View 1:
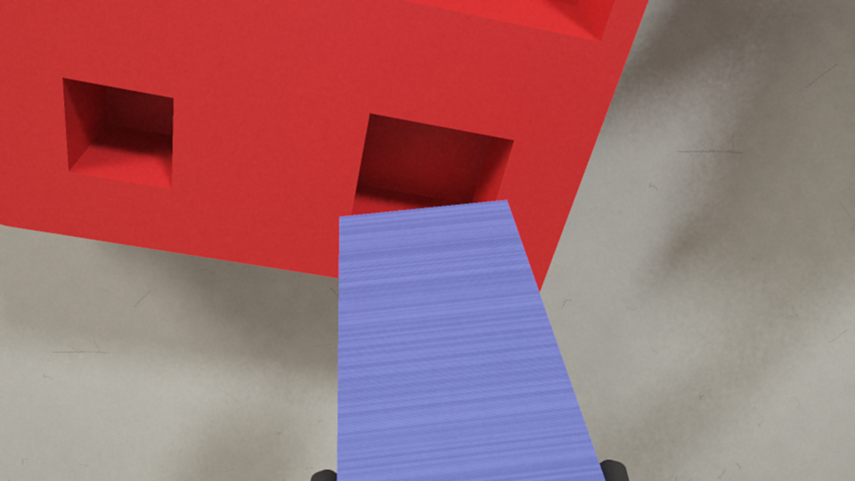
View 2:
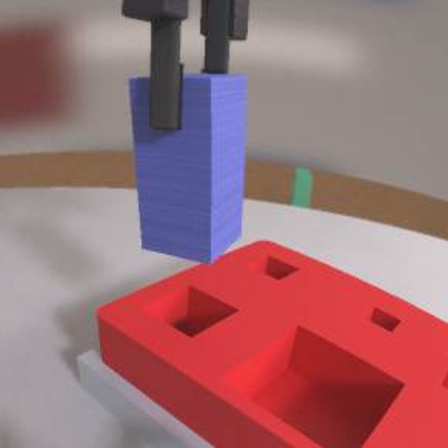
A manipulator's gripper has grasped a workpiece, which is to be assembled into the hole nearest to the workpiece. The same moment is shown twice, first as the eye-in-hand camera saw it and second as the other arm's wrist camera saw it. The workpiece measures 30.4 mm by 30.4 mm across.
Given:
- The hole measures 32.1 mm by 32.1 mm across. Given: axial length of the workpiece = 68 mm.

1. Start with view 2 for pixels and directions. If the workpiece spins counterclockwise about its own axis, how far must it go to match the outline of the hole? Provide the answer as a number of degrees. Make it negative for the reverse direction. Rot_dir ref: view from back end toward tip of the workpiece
-15
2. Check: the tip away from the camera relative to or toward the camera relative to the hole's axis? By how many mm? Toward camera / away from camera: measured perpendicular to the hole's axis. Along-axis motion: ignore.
away, 0.4 mm
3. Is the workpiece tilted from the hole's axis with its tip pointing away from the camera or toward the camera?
away
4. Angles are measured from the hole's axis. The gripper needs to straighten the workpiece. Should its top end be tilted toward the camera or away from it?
away
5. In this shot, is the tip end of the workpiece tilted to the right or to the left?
It's tilted to the right.
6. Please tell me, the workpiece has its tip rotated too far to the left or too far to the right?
Too far to the right.
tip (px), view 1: (428, 274)
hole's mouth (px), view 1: (427, 189)
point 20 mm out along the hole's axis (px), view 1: (429, 238)
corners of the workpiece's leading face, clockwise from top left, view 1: (339, 216), (506, 199), (506, 325), (358, 341)
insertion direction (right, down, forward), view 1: [-0.02, -0.56, 0.83]
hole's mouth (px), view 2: (189, 308)
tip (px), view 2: (193, 241)
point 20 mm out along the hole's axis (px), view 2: (191, 268)
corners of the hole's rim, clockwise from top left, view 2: (139, 307), (188, 284), (239, 310), (191, 337)
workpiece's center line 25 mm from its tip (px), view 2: (192, 184)
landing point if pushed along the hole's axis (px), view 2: (189, 308)
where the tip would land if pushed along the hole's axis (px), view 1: (425, 190)
